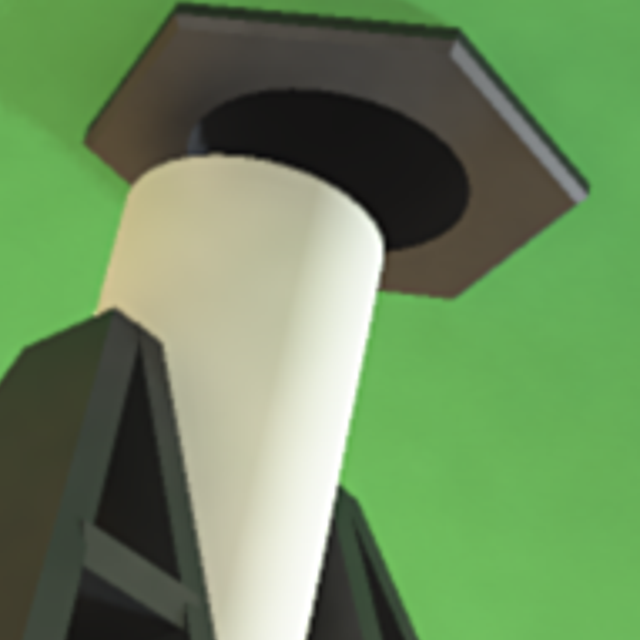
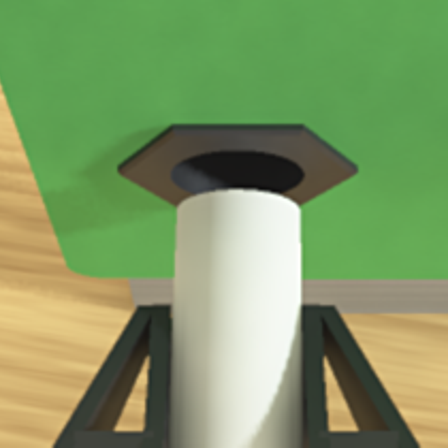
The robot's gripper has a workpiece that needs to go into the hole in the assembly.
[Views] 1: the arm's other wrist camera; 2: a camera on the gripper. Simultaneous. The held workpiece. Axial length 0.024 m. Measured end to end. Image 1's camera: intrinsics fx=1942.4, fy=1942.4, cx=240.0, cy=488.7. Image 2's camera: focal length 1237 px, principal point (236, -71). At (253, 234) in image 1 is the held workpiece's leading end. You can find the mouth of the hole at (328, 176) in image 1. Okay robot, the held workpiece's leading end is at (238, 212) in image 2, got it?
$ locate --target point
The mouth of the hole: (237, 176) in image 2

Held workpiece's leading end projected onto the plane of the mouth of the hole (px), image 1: (262, 192)
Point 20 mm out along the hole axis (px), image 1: (246, 562)
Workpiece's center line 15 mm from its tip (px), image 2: (236, 363)
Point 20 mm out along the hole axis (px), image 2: (237, 382)
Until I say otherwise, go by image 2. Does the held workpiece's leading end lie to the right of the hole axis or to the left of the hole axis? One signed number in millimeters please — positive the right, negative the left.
0.1
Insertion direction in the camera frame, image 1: [0.19, -0.90, 0.40]
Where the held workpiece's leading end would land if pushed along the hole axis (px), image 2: (238, 190)
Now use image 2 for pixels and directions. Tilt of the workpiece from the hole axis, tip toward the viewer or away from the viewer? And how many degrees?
0 deg
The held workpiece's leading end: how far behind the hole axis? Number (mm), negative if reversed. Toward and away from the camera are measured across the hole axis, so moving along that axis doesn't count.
3.9
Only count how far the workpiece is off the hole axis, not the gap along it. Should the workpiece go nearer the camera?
Yes
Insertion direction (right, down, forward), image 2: [0.00, -0.84, 0.54]
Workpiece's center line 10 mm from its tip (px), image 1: (210, 416)
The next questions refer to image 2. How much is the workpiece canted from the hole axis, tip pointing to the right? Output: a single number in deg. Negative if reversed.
1
